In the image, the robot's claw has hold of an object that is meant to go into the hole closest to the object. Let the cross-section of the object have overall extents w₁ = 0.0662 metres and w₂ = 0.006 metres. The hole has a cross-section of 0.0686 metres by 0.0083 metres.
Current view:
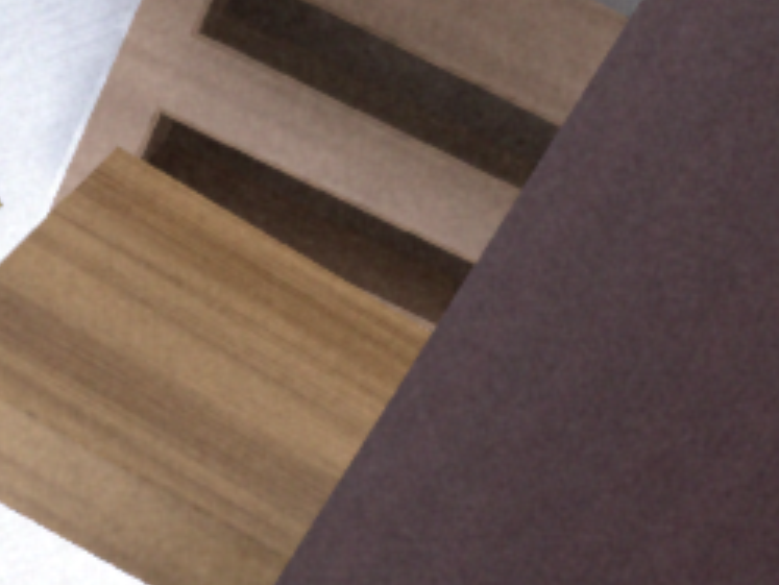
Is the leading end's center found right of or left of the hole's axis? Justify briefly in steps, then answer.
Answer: Leading end at (394, 344), hole at (420, 278)
Gap along the axis ≈ 30.5 mm
Pushed straight in, it lands at (398, 280)
Its miss has a component of 21.5 px left
Scale that way ≈ 8.75 px/mm
Offset = 21.5 / 8.75 = 2.5 mm
Answer: Left
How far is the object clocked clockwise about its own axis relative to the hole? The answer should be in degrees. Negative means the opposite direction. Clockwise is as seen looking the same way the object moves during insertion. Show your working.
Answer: Across its leading end, its midline runs from (103, 171) to (671, 508)
Matched to the hole, that would run from (89, 199) to (687, 482)
So it's rolled about 5° clockwise
Answer: 5
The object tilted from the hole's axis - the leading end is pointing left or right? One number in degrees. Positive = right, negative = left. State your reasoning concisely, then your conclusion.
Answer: Leading end at (394, 344)
20 mm back along its center line: (390, 396)
If it were straight, that would be at (390, 396)
The difference has a component of 0.1 px right
At about 11.07 px/mm, that's 0.1 / 11.07 = 0.0 mm
Its rear end leans asin(0.0 / 20) = 0° that way
Answer: 0
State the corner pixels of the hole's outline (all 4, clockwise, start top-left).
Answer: (160, 113), (701, 374), (668, 436), (130, 180)
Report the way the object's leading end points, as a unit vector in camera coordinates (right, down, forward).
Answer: [0.00, -0.28, 0.96]
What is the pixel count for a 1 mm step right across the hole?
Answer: 8.8
